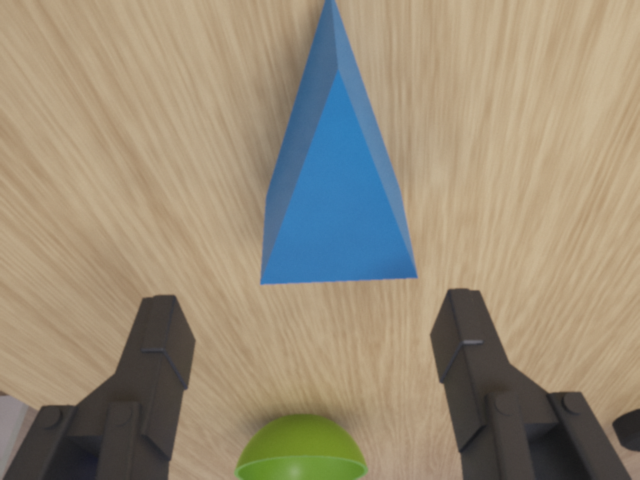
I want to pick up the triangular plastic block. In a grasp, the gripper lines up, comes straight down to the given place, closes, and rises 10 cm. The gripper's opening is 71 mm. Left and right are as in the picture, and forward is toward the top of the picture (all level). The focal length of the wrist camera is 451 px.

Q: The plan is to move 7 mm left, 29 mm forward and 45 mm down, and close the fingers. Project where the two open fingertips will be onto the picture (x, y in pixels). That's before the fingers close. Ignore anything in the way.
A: [166, 137] and [404, 133]

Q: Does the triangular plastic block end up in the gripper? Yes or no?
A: Yes

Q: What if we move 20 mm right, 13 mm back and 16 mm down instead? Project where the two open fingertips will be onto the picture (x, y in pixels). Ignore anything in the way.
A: [264, 292] and [479, 288]

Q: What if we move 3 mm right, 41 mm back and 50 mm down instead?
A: [234, 263] and [401, 259]
